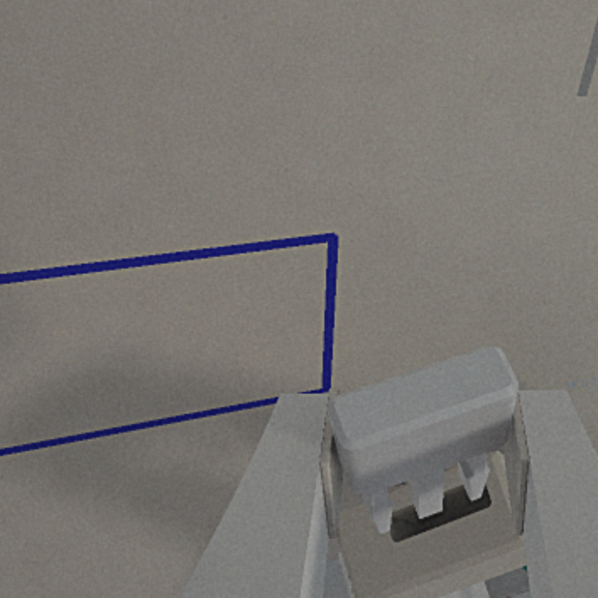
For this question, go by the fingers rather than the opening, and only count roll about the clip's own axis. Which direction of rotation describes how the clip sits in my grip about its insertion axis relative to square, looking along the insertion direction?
Counterclockwise
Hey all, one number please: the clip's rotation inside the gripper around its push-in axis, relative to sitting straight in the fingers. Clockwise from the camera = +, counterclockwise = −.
-20.1°
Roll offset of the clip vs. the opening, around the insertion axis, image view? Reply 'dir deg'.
ccw 4.7
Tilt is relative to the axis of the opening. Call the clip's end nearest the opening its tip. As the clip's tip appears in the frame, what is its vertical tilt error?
Tip tilted down
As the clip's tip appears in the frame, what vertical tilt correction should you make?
Tip tilted up
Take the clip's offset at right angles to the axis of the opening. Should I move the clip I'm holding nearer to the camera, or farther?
I should move it farther.
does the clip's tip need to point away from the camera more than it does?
no
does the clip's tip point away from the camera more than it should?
yes
